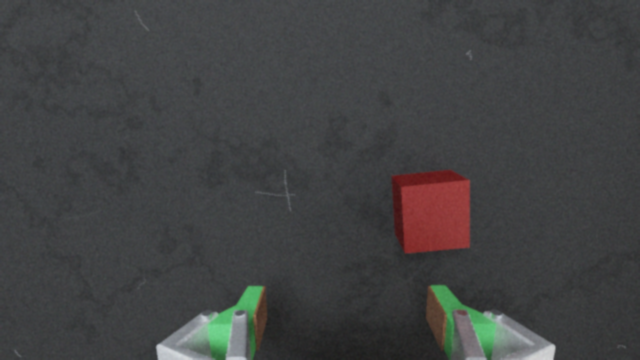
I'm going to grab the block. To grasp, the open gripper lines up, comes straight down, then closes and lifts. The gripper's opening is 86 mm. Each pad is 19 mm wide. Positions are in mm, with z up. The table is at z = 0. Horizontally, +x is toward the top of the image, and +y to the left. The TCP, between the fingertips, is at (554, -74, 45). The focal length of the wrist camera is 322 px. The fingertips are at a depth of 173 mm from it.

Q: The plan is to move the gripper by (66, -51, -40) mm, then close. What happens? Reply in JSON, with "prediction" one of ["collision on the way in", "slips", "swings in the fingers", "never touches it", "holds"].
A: {"prediction": "holds"}
